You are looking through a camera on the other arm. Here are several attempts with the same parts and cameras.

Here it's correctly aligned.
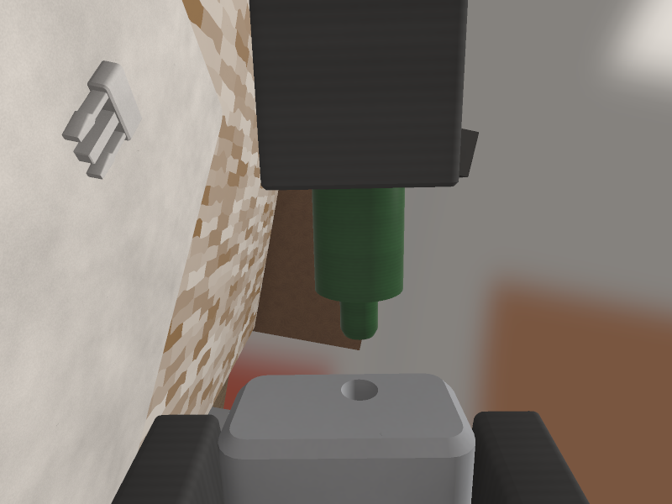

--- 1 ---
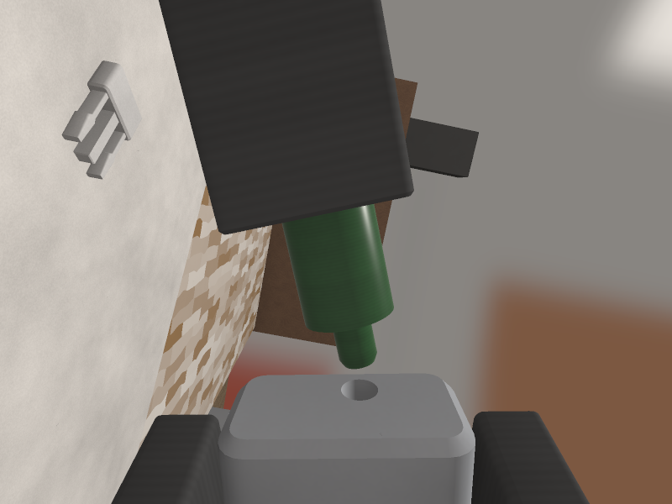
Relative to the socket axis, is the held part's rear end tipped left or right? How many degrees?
10.9° left
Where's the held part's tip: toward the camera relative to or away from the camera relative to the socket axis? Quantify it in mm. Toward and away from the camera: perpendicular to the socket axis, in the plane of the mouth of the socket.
3 mm toward
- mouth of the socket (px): (359, 389)

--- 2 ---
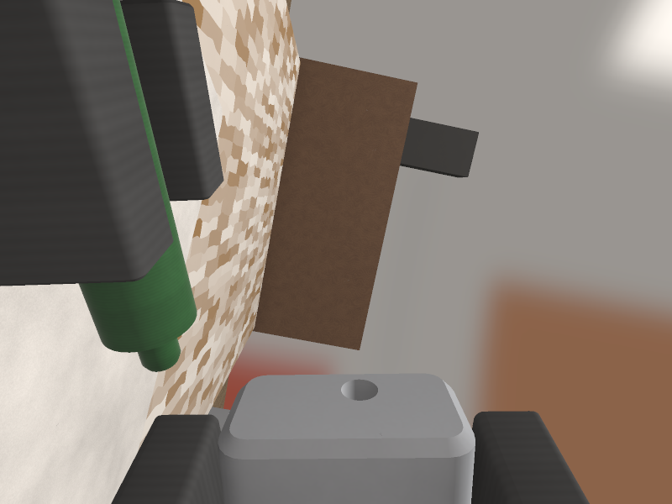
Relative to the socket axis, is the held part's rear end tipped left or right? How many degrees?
4.1° left
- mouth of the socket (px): (359, 389)

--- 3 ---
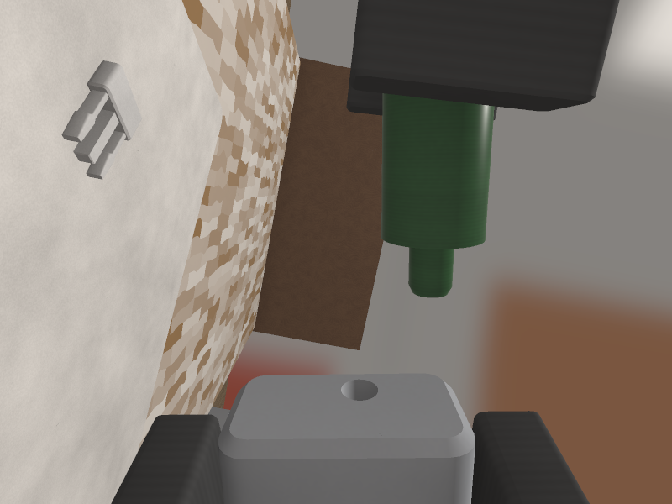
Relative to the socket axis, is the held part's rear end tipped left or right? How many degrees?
0.0°
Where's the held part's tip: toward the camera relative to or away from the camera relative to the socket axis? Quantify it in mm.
5 mm toward
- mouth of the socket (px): (359, 389)

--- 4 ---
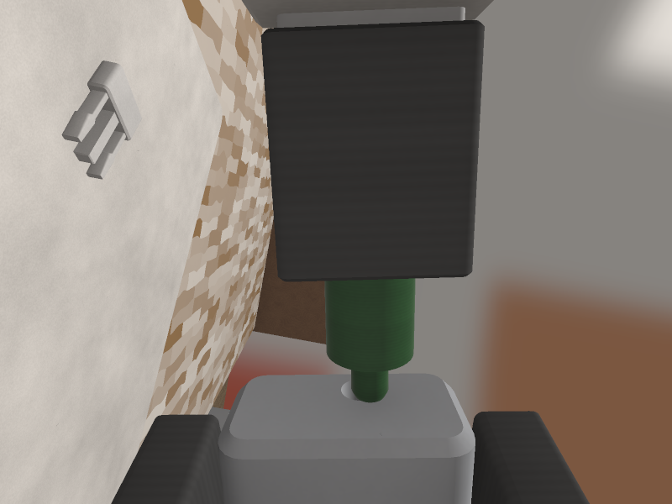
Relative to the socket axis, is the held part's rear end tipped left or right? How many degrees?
0.0°
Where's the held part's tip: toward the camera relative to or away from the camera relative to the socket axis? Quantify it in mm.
2 mm toward
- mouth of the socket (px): (359, 389)

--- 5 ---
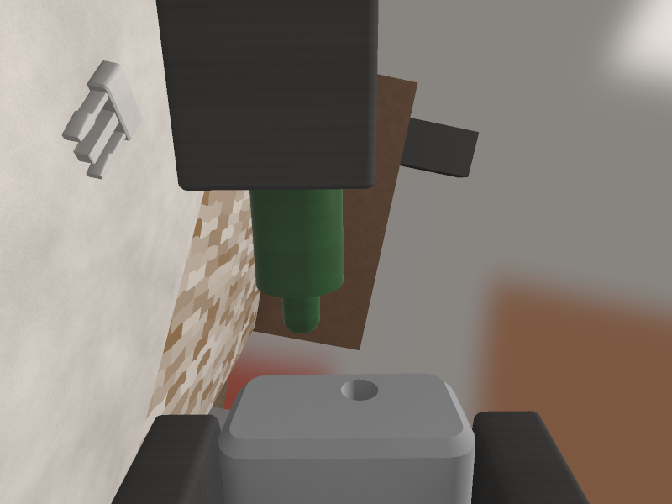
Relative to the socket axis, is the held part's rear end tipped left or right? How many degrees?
0.5° right
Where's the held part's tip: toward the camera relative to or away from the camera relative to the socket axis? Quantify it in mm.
2 mm away
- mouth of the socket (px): (359, 389)

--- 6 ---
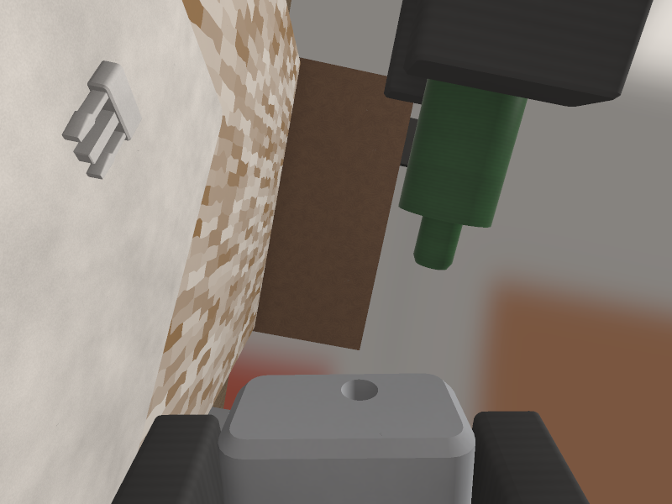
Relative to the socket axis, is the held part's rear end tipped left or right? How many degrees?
11.7° right
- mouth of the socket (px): (359, 389)

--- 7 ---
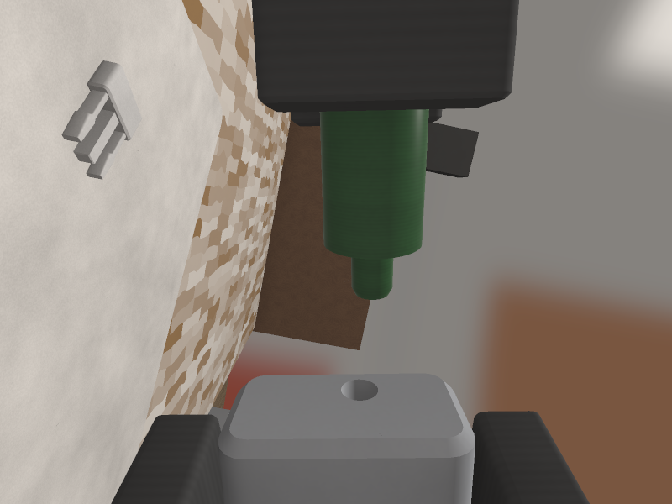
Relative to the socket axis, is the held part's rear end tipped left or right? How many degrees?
0.4° right
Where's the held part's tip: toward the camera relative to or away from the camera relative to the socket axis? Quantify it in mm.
4 mm toward
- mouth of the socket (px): (359, 389)
